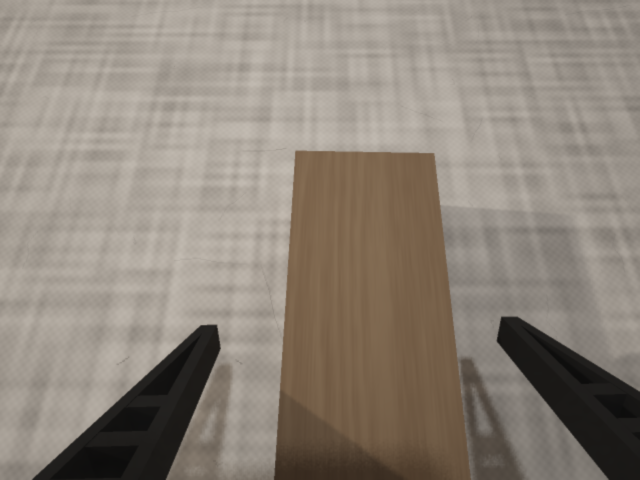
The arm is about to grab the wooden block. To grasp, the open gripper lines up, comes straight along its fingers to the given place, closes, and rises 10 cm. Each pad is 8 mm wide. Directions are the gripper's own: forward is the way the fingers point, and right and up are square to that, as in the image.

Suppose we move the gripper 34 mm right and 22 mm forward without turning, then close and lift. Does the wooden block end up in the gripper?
No.

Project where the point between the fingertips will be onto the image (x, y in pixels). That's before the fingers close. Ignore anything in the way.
[451, 292]
